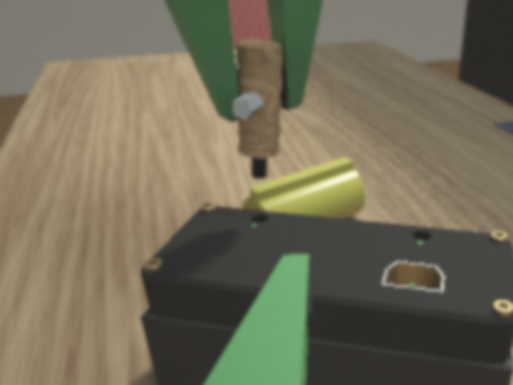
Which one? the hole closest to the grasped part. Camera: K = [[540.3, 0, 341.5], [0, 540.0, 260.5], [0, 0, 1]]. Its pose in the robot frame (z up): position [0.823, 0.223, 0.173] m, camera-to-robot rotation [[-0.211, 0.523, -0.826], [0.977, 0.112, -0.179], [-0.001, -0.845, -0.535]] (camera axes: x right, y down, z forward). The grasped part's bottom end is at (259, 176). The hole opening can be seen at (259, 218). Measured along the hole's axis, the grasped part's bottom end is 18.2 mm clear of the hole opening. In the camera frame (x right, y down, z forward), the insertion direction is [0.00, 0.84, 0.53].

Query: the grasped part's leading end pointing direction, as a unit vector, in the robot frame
[0.03, -0.08, -1.00]

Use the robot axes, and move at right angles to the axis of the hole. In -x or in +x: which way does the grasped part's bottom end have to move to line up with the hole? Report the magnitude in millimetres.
0.9 mm +x

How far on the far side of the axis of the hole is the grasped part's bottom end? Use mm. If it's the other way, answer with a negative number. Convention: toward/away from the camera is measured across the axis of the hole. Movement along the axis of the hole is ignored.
0.5

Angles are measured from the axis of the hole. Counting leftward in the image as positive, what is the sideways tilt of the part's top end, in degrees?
-5°

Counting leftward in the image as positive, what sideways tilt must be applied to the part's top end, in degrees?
5°

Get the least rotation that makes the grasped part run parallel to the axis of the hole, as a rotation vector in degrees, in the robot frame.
[5, 2, 0]

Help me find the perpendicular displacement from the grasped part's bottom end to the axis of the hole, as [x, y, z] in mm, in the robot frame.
[0.9, -1.0, 0.0]

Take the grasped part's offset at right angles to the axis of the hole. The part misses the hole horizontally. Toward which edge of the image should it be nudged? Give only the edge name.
left

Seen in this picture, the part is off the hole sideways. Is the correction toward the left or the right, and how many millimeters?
Toward the left, 1.3 mm

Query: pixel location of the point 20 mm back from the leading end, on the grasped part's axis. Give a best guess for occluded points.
(259, 125)

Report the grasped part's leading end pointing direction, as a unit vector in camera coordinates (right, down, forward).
[-0.08, 0.85, 0.52]

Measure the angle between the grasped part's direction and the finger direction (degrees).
7

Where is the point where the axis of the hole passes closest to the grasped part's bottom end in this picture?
(255, 176)

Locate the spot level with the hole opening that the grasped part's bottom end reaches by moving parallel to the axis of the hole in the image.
(262, 217)
